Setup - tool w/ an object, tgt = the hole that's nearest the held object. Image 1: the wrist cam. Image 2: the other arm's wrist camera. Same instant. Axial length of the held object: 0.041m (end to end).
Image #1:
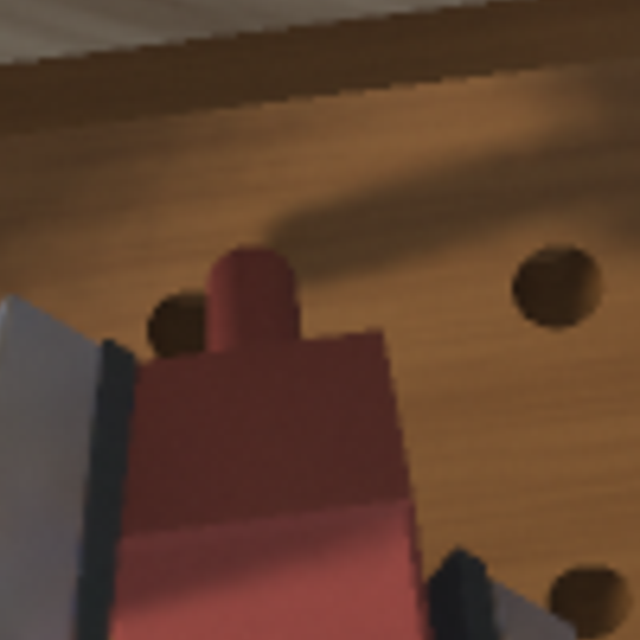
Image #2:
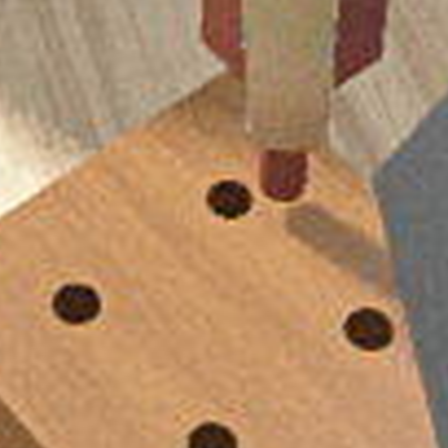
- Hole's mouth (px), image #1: [192, 332]
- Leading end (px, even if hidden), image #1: [251, 282]
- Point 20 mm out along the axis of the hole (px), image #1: [183, 491]
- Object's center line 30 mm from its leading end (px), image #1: [267, 532]
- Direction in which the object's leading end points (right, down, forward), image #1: [-0.03, -0.35, 0.94]
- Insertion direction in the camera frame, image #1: [0.00, -0.36, 0.93]
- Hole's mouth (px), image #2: [229, 199]
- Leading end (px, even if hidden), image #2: [282, 187]
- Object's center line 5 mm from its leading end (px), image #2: [283, 159]
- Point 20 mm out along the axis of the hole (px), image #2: [230, 82]
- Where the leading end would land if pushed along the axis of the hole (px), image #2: [281, 203]
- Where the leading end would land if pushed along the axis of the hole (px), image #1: [251, 262]

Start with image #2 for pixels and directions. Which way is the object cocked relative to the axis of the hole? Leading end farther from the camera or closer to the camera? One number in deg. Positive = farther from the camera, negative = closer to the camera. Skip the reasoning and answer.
1.0

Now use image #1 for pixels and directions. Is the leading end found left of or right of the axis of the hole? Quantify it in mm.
Right, 4 mm
